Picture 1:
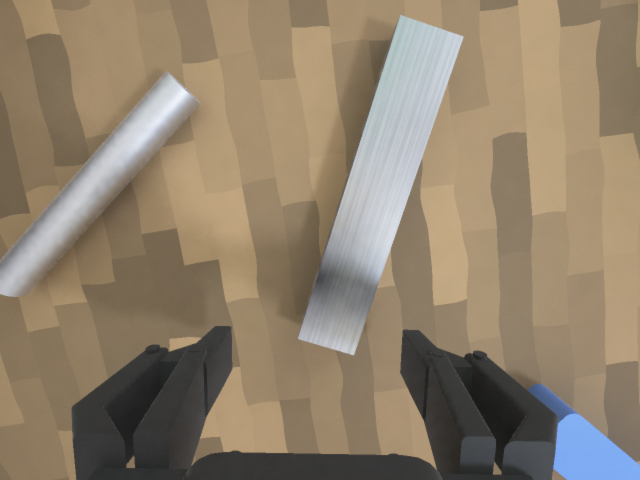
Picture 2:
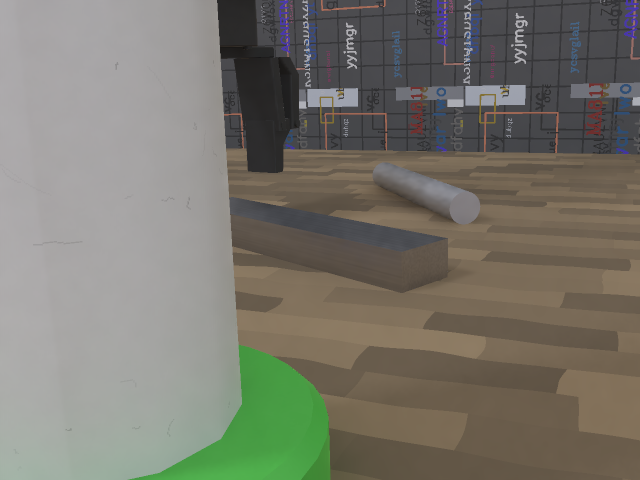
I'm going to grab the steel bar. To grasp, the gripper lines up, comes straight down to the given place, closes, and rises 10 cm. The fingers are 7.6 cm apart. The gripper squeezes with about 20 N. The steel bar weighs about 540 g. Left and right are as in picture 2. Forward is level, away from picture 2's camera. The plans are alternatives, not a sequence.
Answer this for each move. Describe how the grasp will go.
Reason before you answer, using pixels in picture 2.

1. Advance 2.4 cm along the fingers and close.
Open fingertips: (175, 240) and (263, 212)
Their height above the table: 0.2 cm
Way in: clear.
The fingers overlap it by 1.4 cm from their tips.
Width at the pads: 3.2 cm
Once gripped, the pads press on it about 10° from head-on.
Weight: about 540 g
Center of mass: (301, 236), 7.0 cm horizontally from the middle of where it's gripped
That's more twist than the pads can resist.
Answer: It swings in the fingers, since they grip too far from its center of mass.

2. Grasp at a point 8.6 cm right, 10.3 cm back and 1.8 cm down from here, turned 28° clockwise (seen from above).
Open fingertips: (317, 274) and (469, 244)
Their height above the table: 0.8 cm
Way in: clear.
The fingers overlap it by 0.8 cm from their tips.
Width at the pads: 3.2 cm
Once gripped, the pads press on it about 10° from head-on.
Weight: about 540 g
Center of mass: (301, 236), 6.1 cm horizontally from the middle of where it's gripped
That's more twist than the pads can resist.
Answer: It swings in the fingers, since they grip too far from its center of mass.

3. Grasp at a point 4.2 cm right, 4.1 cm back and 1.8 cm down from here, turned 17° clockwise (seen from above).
Open fingertips: (231, 243) and (351, 216)
Their height above the table: 0.8 cm
Way in: clear.
The fingers overlap it by 0.8 cm from their tips.
Width at the pads: 2.8 cm
Once gripped, the pads press on it head-on.
Weight: about 540 g
Center of mass: (301, 236), 1.5 cm horizontally from the middle of where it's gripped
The pads can hold that.
Answer: It's held firmly, and lifts cleanly.

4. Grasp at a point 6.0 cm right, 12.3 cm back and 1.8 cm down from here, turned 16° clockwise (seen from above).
Open fingertips: (258, 299) and (403, 255)
Their height above the table: 0.8 cm
Way in: a finger hits the steel bar at (434, 237).
Answer: A finger hits the steel bar on the way in.

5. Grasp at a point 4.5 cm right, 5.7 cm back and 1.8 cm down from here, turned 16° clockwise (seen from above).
Open fingertips: (235, 251) and (358, 222)
Their height above the table: 0.8 cm
Way in: clear.
The fingers overlap it by 0.8 cm from their tips.
Width at the pads: 2.7 cm
Once gripped, the pads press on it head-on.
Weight: about 540 g
Center of mass: (301, 236), 0.1 cm horizontally from the middle of where it's gripped
The pads can hold that.
Answer: It's held firmly, and lifts cleanly.

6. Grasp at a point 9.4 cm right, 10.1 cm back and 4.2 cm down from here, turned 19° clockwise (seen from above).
Open fingertips: (350, 337) and (476, 293)
Their height above the table: -1.6 cm
Way in: a finger hits the table at (459, 256).
Answer: A finger hits the table on the way in.

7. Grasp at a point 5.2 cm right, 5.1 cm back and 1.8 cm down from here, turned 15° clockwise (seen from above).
Open fingertips: (254, 247) and (370, 219)
Their height above the table: 0.8 cm
Way in: clear.
The fingers overlap it by 0.8 cm from their tips.
Width at the pads: 2.7 cm
Once gripped, the pads press on it head-on.
Weight: about 540 g
Center of mass: (301, 236), 0.1 cm horizontally from the middle of where it's gripped
The pads can hold that.
Answer: It's held firmly, and lifts cleanly.

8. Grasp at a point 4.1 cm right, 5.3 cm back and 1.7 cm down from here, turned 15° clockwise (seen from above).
Open fingertips: (228, 247) and (349, 218)
Their height above the table: 0.9 cm
Way in: clear.
The fingers overlap it by 0.7 cm from their tips.
Width at the pads: 2.8 cm
Once gripped, the pads press on it head-on.
Weight: about 540 g
Center of mass: (301, 236), 0.6 cm horizontally from the middle of where it's gripped
The pads can hold that.
Answer: It's held firmly, and lifts cleanly.
